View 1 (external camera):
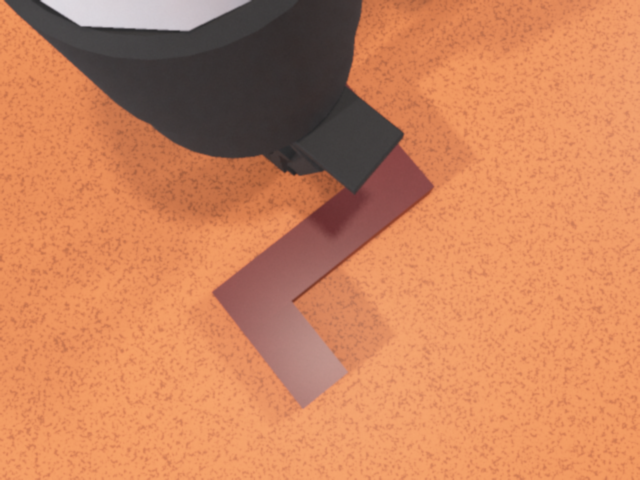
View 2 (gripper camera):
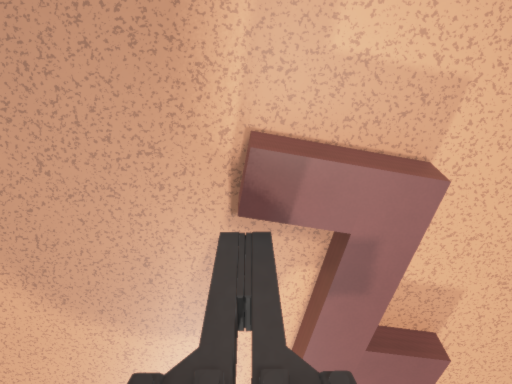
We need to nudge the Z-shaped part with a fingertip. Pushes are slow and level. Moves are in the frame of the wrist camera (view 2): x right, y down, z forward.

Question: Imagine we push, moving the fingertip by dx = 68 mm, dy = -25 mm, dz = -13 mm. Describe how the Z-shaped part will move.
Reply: It slides, and turns clockwise by about 35° (seen from above).

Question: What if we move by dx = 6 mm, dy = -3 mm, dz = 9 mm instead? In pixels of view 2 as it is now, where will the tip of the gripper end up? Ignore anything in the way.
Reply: (261, 239)

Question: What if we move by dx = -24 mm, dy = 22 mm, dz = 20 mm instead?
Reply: (192, 291)
